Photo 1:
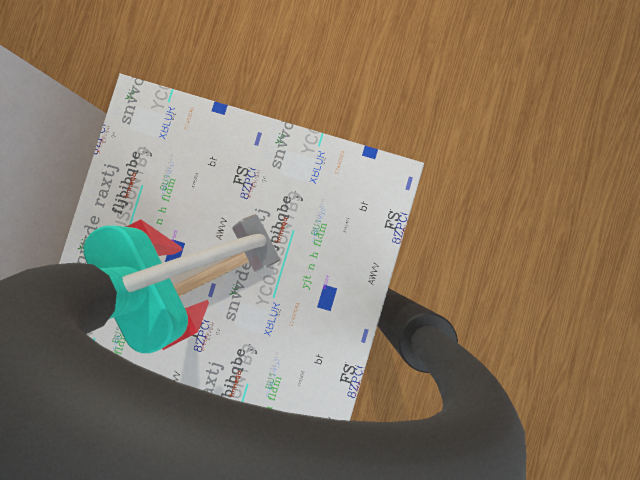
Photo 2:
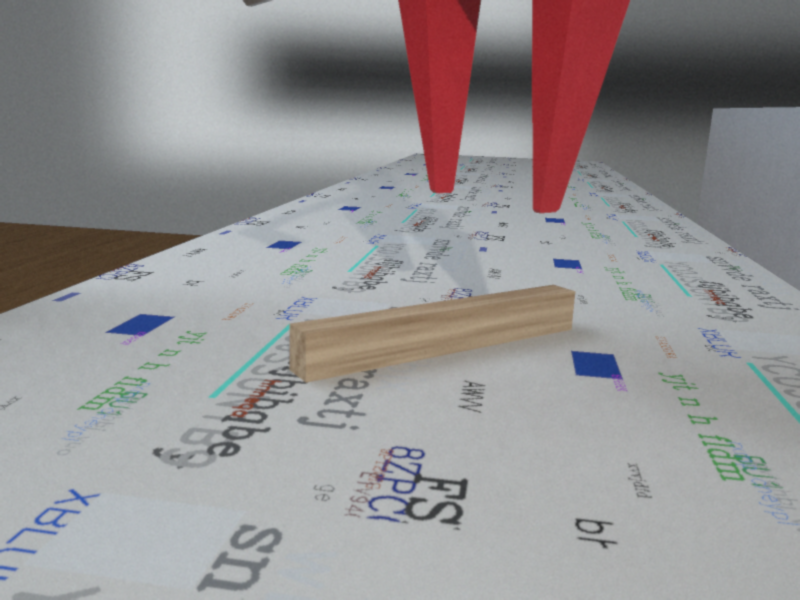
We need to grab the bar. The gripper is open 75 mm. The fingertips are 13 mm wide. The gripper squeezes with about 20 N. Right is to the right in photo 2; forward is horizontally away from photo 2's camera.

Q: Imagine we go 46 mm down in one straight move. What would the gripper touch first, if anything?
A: Nothing
